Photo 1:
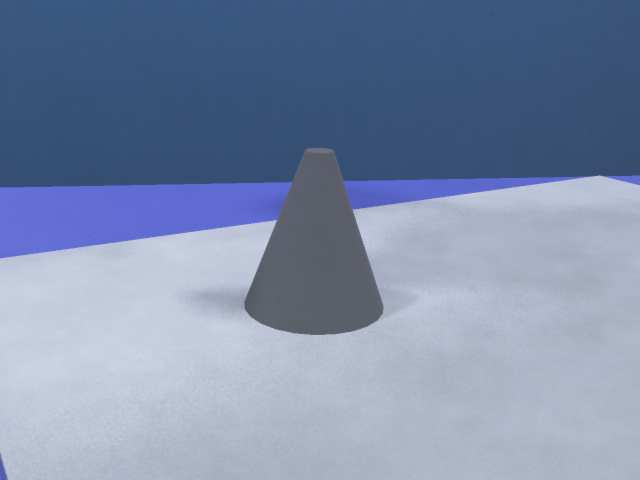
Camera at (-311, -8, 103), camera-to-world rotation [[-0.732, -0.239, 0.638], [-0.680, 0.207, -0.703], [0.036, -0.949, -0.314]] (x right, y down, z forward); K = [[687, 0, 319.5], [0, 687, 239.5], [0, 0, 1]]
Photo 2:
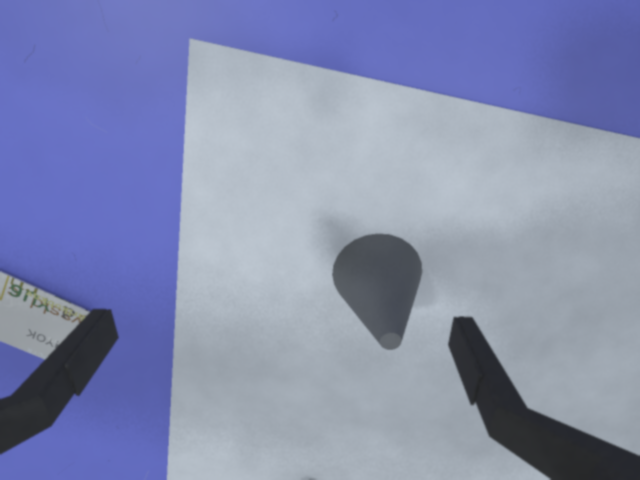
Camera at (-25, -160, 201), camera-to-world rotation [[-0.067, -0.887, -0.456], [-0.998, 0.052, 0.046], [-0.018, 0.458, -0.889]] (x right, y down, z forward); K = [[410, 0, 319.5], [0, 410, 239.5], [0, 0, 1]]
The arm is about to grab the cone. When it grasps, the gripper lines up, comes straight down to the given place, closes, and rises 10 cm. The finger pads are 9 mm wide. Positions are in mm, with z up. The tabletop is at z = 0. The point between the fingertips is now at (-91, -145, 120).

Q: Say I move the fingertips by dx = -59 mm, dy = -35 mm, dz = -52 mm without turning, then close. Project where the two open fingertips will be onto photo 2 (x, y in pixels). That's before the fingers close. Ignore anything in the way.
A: (293, 351) and (491, 356)

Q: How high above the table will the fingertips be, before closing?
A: 68 mm

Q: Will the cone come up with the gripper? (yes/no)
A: no
